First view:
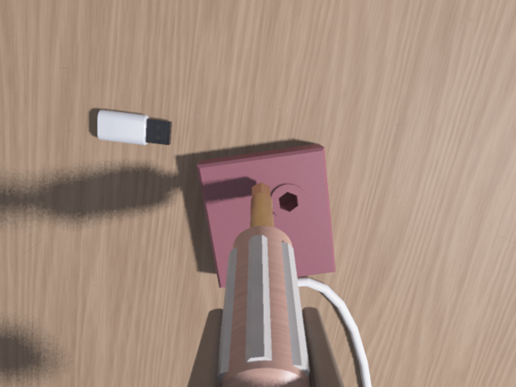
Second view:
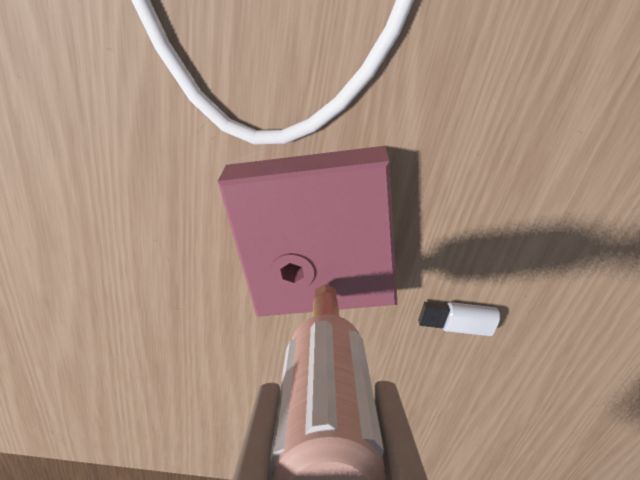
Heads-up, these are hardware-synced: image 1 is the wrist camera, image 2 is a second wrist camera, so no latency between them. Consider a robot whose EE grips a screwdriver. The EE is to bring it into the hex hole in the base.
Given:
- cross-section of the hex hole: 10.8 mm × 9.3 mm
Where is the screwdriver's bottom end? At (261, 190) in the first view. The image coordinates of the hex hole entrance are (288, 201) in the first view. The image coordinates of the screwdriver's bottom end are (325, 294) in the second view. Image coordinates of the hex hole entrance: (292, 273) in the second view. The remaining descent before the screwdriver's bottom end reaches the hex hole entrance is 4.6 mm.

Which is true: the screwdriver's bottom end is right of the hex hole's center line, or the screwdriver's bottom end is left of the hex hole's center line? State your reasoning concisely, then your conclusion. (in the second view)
Tip at (325, 294), hex hole at (292, 273)
Gap along the axis ≈ 4.6 mm
Pushed straight in, it lands at (325, 287)
Its miss has a component of 34.6 px right
Scale that way ≈ 2.39 px/mm
Offset = 34.6 / 2.39 = 14.5 mm
=> Right

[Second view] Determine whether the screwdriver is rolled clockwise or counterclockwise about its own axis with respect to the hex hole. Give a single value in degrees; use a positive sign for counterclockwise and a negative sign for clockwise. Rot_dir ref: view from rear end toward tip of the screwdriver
-6

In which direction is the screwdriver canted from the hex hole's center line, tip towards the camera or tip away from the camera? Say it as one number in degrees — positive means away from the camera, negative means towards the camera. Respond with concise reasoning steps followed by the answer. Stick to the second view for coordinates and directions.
Tip at (325, 294)
50 mm back along its center line: (326, 357)
If it were straight, that would be at (322, 395)
The difference has a component of 32.2 px towards the camera
At about 2.17 px/mm, that's 32.2 / 2.17 = 14.8 mm
Its rear end leans asin(14.8 / 50) = 17° that way, so its tip points away from the camera
=> 17

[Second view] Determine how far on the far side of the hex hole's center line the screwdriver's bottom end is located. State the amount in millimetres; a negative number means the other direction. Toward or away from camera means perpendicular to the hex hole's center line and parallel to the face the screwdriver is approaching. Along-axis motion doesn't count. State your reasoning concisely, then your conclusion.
The second view: tip at (325, 294), hex hole at (292, 273)
The first view: tip at (261, 190), hex hole at (288, 201)
Let g be the gap along the axis, d the offset away from the second view's camera, and s the offset to the right in the second view
s ≈ 14.5 mm
In the second view it looks 6.9 mm out along the axis: 0.61 g + 0.79 d - 0.05 s = 6.9
In the first view it looks -10.2 mm out along the axis: 0.29 g - 0.85 d - 0.44 s = -10.2
Solving: g = 4.6 mm, d = 6.1 mm
=> 6.1

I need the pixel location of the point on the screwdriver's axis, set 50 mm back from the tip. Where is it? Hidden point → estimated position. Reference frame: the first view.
(262, 261)

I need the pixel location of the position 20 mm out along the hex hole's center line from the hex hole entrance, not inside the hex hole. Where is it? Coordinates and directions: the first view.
(293, 213)

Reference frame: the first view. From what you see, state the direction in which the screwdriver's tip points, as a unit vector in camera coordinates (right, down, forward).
[0.00, -0.52, 0.85]

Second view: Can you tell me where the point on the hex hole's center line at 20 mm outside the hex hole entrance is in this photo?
(287, 305)

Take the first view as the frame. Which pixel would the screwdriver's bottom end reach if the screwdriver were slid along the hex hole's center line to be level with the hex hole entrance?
(260, 188)

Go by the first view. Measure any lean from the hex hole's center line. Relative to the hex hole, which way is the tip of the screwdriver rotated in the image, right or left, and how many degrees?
Right, 6 degrees

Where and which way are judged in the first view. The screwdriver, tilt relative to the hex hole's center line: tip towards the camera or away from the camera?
Towards

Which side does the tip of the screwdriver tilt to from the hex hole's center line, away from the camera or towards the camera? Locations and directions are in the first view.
Towards
